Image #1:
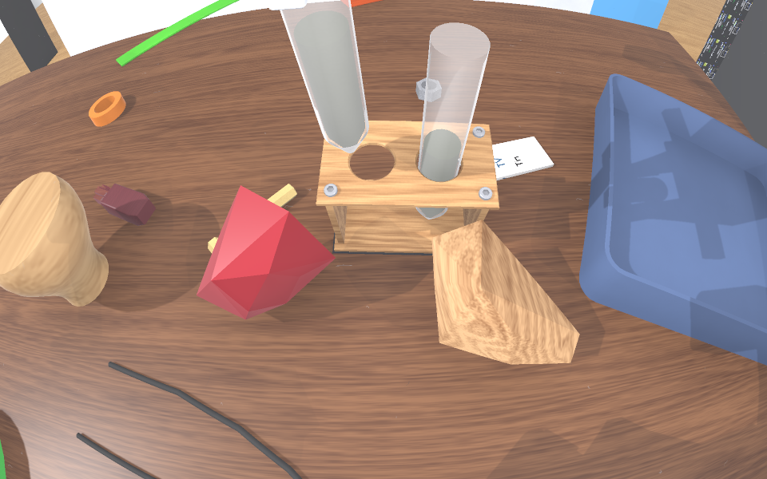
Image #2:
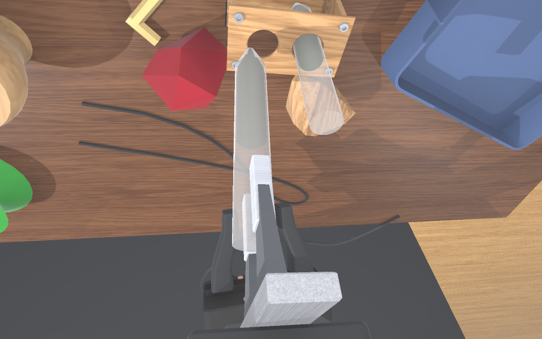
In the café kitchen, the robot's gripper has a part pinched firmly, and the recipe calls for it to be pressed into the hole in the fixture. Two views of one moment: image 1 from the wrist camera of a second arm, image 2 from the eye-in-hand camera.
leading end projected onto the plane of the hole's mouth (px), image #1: (352, 159)
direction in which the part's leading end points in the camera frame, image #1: [0.05, 0.29, 0.96]
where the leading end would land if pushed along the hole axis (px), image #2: (249, 43)
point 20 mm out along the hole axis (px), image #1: (369, 130)
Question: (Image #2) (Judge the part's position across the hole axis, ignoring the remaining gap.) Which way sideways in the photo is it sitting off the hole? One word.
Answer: left
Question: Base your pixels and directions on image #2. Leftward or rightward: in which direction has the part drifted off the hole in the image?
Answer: Leftward
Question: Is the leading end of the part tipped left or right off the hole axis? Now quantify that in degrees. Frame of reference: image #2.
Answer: right, 2°
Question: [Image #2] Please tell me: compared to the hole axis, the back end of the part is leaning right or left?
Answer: left
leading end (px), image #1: (350, 148)
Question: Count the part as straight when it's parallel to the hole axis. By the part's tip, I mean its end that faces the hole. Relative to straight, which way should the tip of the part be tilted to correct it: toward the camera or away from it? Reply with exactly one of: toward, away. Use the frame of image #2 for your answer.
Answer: away
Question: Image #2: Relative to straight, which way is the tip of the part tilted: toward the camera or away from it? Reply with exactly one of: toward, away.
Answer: toward
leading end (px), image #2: (250, 50)
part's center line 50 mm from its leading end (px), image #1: (329, 62)
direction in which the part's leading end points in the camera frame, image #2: [-0.05, -0.86, 0.52]
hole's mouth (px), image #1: (371, 160)
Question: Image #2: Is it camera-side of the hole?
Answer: Yes.
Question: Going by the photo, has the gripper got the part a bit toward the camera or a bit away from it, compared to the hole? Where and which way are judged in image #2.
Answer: A bit toward the camera, 2.0 mm.
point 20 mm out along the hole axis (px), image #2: (265, 65)
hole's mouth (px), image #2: (263, 44)
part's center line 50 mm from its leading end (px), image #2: (251, 117)
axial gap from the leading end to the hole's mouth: 0.74 cm
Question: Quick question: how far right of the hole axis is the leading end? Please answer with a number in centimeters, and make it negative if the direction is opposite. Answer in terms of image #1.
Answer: -0.78
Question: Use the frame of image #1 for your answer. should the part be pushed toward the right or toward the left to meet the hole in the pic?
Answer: toward the right
